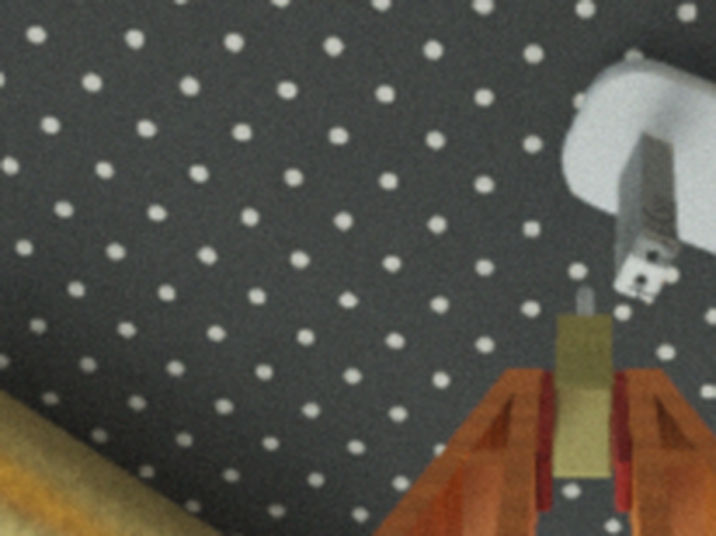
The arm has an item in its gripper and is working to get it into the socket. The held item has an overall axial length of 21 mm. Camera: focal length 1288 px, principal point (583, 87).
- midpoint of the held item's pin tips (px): (585, 311)
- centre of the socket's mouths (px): (647, 269)
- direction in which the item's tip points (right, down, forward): [0.01, -0.27, 0.96]
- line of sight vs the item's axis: 26 degrees
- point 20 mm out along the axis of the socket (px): (648, 373)
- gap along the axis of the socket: 27.6 mm
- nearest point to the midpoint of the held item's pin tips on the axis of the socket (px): (649, 421)
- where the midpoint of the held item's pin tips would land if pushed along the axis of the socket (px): (593, 172)

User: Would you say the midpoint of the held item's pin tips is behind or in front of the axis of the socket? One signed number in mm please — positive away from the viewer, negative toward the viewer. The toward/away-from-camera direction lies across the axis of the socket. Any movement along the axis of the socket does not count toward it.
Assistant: -12.5

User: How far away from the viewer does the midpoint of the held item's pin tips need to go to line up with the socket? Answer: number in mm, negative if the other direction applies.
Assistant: 12.5

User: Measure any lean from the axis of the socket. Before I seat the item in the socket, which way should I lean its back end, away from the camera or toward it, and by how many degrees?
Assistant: Away from the camera, by 8 degrees.

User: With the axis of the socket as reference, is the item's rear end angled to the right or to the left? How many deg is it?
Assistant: 2 degrees right

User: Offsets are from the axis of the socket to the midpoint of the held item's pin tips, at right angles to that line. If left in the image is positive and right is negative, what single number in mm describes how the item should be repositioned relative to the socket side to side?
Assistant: -6.3 mm

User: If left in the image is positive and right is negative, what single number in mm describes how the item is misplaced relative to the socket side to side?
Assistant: +6.3 mm

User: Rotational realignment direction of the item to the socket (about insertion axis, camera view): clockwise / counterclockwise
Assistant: clockwise

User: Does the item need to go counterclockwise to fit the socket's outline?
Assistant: No
